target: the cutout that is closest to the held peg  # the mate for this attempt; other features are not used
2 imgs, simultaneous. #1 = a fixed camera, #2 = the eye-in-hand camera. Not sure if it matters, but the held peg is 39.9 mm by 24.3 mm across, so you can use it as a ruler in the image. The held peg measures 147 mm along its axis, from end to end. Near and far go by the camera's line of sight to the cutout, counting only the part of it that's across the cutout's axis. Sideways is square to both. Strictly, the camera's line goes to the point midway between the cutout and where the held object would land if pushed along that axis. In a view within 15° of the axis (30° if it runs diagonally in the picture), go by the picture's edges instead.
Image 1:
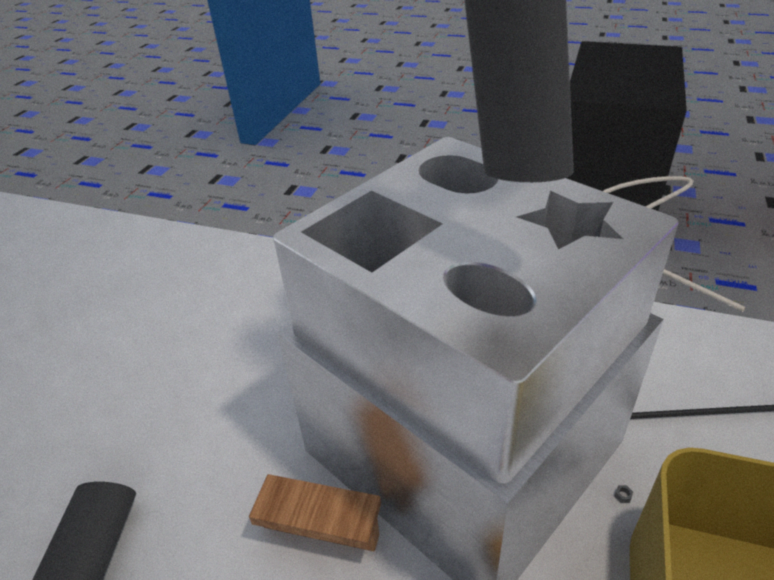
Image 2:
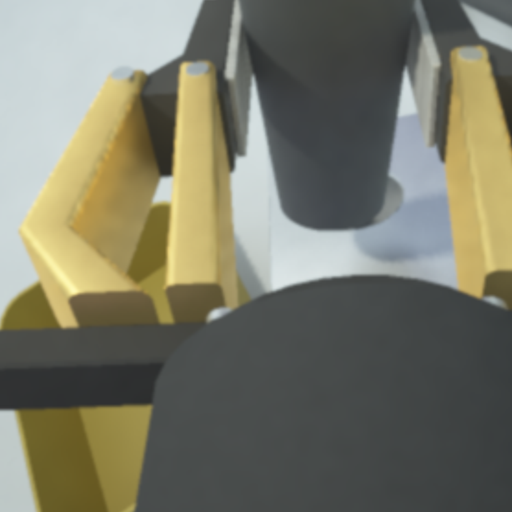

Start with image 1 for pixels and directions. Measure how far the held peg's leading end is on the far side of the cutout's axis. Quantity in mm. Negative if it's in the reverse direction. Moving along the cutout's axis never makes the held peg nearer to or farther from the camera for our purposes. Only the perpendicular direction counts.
18.0
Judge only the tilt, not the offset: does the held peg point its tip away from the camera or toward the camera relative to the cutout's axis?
Toward
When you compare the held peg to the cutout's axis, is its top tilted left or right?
Left
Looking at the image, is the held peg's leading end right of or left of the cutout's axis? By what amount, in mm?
Right, 11.4 mm
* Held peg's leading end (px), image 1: [526, 170]
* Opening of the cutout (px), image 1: [488, 287]
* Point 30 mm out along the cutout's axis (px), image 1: [492, 231]
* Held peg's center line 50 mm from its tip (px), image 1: [516, 40]
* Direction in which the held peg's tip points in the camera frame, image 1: [0.18, 0.87, 0.46]
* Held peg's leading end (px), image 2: [331, 200]
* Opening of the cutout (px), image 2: [355, 198]
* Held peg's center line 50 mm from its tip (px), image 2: [330, 141]
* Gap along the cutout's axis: 48.5 mm
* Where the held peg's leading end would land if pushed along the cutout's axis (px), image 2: [360, 244]
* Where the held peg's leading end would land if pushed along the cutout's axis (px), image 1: [516, 264]
